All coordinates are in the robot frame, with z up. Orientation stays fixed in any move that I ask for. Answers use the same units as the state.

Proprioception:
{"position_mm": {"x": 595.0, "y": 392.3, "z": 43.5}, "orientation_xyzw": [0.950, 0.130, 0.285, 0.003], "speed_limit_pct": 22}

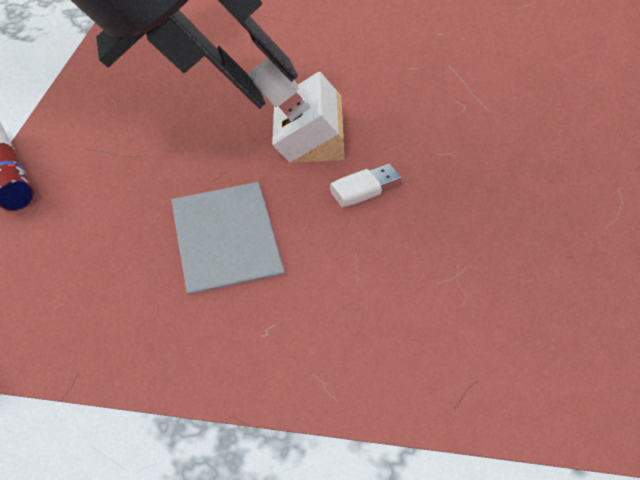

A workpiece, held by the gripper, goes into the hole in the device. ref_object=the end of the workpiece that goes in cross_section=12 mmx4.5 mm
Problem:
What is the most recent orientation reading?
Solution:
[0.950, 0.130, 0.285, 0.003]
